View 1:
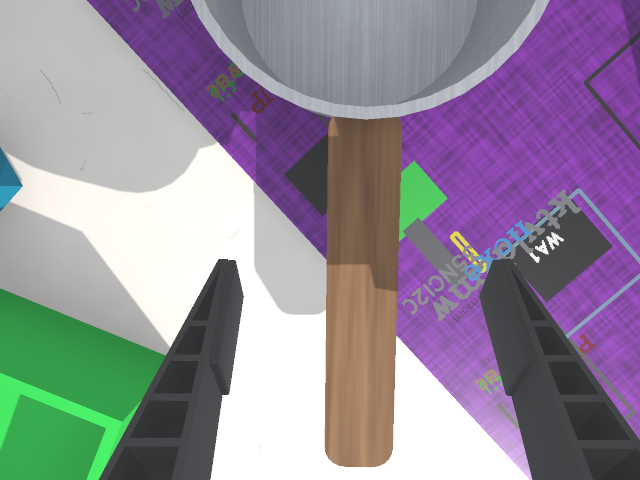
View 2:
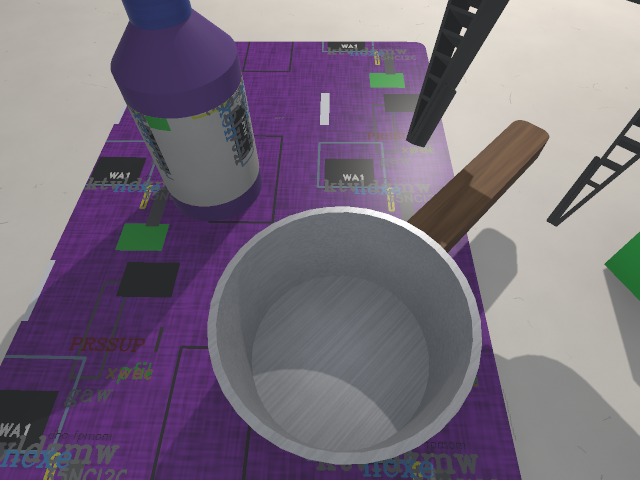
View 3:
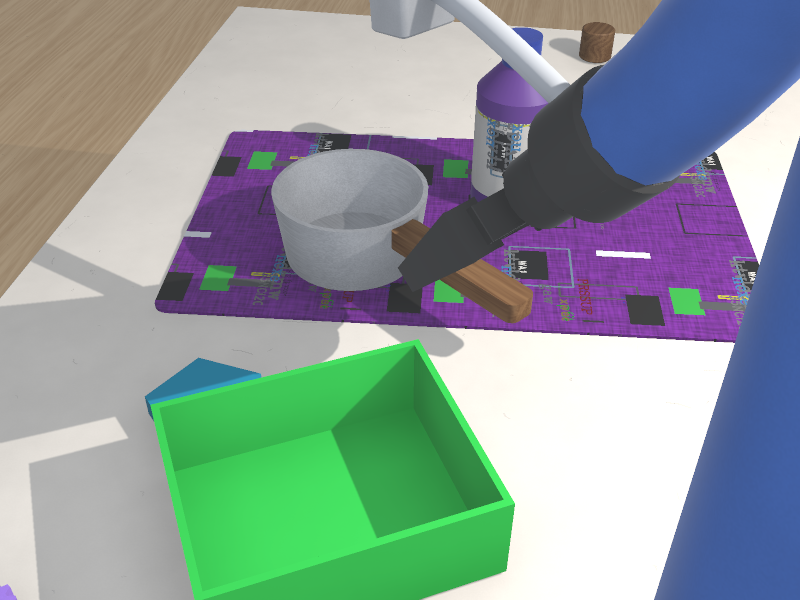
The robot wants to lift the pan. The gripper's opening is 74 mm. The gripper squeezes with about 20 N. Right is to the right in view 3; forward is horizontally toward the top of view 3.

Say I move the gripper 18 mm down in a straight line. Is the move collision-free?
Yes
